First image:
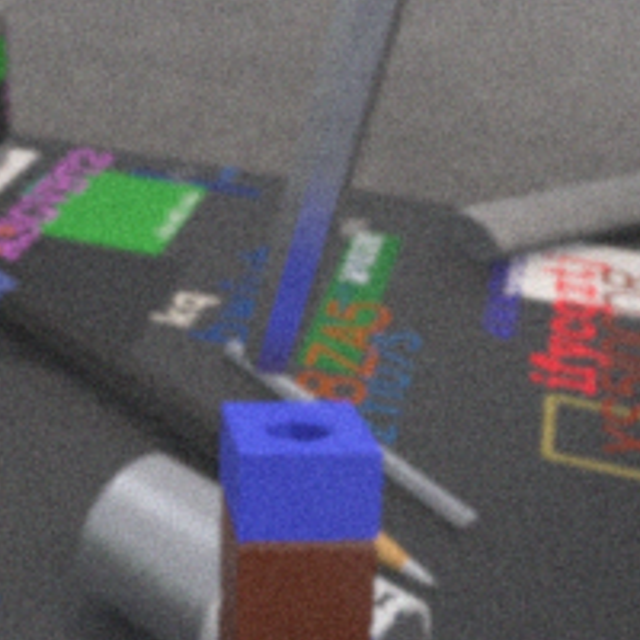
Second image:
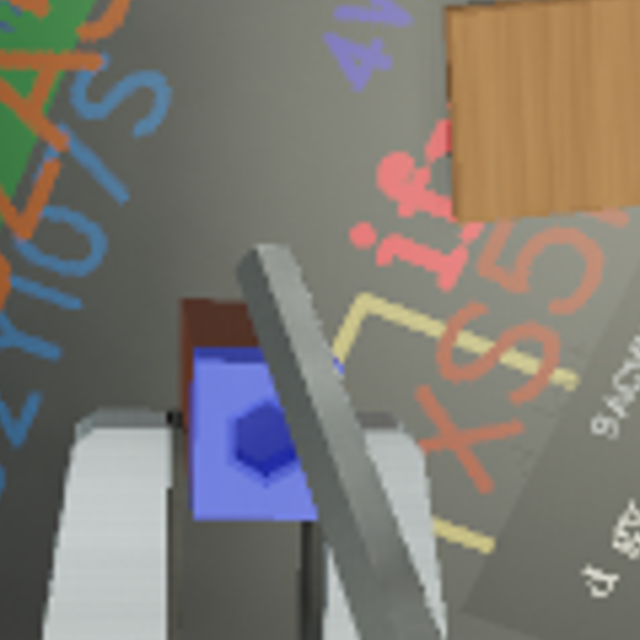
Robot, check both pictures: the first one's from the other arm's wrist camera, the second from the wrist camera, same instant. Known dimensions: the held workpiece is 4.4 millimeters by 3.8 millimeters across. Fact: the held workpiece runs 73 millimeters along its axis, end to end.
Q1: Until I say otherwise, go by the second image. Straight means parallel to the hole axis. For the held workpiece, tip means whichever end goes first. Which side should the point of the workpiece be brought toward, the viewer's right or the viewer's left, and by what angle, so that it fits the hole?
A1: The viewer's right, 7°
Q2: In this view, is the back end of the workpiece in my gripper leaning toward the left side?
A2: No
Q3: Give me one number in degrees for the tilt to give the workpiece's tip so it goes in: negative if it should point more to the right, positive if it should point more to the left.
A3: -7°
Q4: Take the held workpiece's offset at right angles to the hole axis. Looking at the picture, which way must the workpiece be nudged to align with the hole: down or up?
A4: Down
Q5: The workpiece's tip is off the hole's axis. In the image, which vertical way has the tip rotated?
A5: Up
